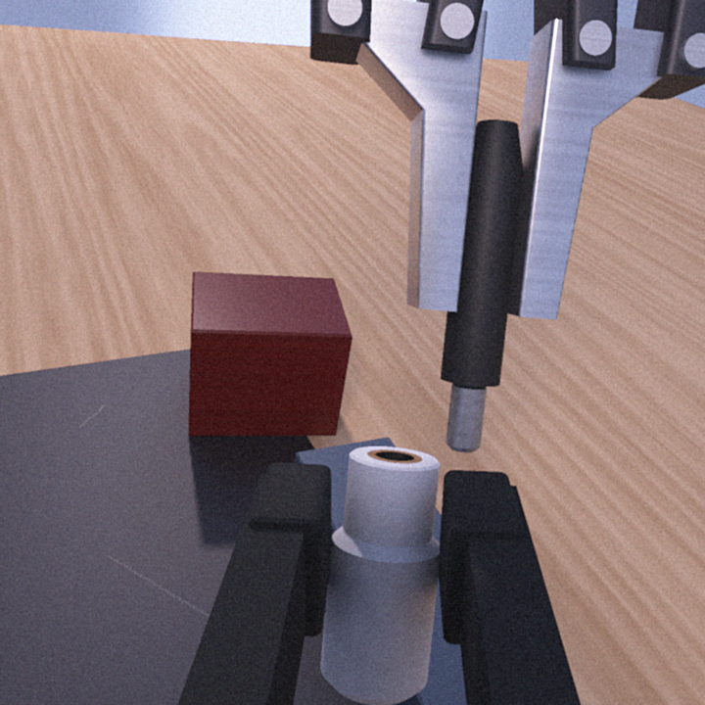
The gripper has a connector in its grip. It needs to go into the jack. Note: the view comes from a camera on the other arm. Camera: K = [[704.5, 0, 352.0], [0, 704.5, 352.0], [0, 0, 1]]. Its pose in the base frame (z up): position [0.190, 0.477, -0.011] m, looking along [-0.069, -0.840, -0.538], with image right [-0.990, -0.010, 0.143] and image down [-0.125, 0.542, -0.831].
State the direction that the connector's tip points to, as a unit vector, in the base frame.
[-0.05, 0.43, -0.90]
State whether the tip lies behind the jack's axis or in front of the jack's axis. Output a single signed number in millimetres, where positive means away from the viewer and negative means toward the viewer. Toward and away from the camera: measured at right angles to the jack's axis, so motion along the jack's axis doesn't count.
1.9
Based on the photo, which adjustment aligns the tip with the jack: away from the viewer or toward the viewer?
Toward
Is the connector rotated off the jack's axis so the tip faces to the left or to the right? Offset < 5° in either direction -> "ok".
ok
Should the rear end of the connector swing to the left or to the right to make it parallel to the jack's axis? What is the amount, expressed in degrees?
0°
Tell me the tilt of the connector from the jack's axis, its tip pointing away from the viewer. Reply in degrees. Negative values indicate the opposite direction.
2
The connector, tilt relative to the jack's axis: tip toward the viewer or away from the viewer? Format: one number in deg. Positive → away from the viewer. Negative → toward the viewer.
2
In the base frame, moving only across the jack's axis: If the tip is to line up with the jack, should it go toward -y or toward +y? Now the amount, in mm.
0.2 mm +y
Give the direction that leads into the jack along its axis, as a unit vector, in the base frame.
[-0.04, 0.47, -0.88]
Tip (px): [462, 449]
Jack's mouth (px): [394, 456]
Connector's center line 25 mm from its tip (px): [479, 291]
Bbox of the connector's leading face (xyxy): [450, 446, 474, 452]
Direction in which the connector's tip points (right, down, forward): [-0.08, 0.99, 0.13]
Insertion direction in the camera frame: [-0.09, 0.99, 0.08]
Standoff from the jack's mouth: 2.0 mm
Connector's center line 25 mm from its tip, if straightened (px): [479, 291]
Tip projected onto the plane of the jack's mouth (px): [461, 461]
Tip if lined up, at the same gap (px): [396, 444]
